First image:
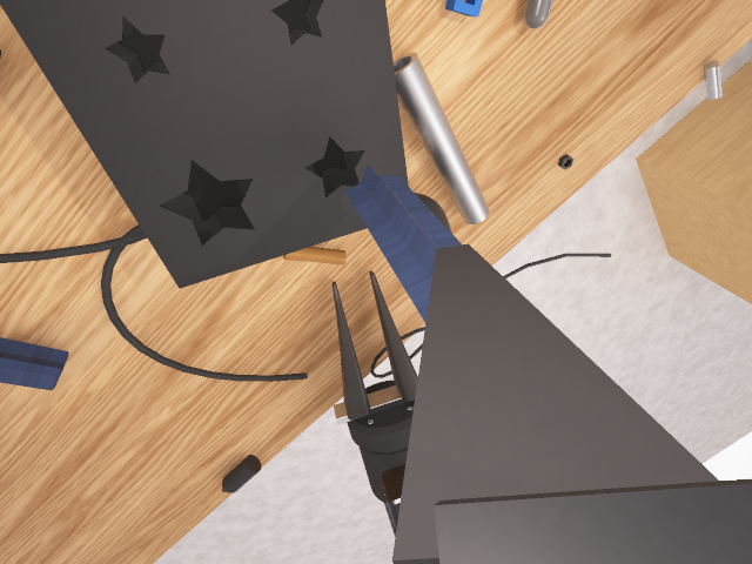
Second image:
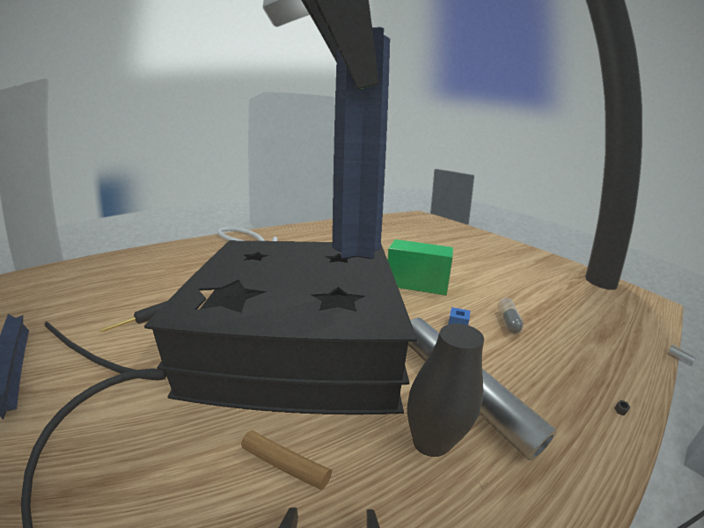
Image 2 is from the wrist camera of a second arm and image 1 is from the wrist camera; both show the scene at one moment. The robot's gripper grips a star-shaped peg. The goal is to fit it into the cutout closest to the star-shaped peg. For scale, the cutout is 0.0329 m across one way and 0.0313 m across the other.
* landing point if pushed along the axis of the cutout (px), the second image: (354, 302)
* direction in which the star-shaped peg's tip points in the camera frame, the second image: [-0.03, 0.93, 0.37]
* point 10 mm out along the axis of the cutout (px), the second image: (338, 283)
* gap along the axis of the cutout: 29.2 mm
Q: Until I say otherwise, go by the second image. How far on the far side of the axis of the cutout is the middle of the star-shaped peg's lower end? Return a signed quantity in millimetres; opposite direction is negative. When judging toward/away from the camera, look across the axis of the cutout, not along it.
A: -2.6
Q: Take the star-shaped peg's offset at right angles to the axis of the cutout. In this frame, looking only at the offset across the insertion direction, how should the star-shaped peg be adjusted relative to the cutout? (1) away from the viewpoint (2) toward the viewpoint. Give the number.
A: 1
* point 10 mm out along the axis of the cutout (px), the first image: (342, 175)
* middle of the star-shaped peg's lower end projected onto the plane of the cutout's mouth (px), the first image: (355, 168)
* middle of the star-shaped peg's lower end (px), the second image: (356, 252)
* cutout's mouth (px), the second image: (337, 299)
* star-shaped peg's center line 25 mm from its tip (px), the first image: (389, 213)
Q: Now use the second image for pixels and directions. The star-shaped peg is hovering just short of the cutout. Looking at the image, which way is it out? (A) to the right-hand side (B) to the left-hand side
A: A
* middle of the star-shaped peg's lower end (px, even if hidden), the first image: (372, 190)
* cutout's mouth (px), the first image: (337, 168)
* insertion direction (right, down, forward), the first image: [-0.31, -0.56, 0.77]
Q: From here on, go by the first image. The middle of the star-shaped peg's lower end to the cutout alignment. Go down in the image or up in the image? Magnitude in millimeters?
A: 1.2 mm up
